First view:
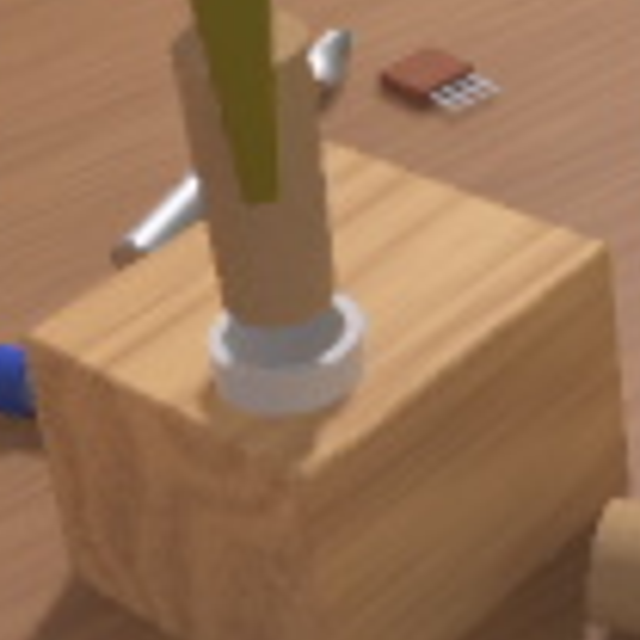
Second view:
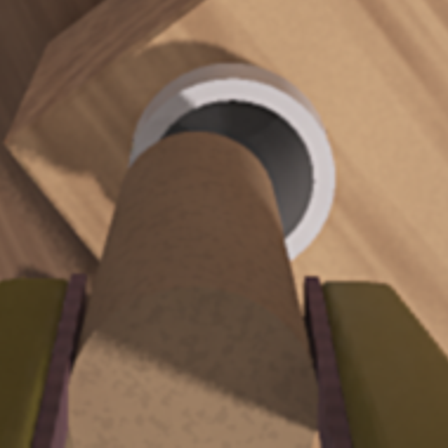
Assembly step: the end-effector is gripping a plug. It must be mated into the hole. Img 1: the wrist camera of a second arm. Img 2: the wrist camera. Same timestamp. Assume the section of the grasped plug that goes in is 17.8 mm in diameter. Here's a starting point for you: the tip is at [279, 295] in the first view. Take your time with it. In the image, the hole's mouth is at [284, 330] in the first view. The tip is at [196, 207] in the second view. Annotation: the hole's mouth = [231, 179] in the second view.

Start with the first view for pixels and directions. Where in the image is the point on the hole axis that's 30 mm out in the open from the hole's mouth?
[256, 151]
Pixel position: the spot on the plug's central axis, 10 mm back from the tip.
[270, 235]
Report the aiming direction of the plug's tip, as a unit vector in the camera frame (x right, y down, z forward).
[0.12, 0.91, 0.41]
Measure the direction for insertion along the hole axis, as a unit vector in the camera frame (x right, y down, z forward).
[0.12, 0.91, 0.41]
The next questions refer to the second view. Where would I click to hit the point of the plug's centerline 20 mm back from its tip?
[195, 289]
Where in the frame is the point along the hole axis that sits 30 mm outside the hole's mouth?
[237, 297]
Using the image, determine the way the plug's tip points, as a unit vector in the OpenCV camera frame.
[-0.01, -0.13, 0.99]
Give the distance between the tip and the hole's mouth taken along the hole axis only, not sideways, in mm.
8.6
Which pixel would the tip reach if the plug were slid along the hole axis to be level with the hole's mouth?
[196, 179]
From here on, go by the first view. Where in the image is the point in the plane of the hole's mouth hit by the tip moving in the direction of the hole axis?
[287, 345]
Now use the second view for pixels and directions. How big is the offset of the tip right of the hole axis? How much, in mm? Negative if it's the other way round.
-3.8
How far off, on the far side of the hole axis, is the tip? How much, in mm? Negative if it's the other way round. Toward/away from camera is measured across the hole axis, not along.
-0.1
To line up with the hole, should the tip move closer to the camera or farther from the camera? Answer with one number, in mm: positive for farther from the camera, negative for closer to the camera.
0.1
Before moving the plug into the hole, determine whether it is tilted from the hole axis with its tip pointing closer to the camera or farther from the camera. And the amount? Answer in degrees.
0 deg
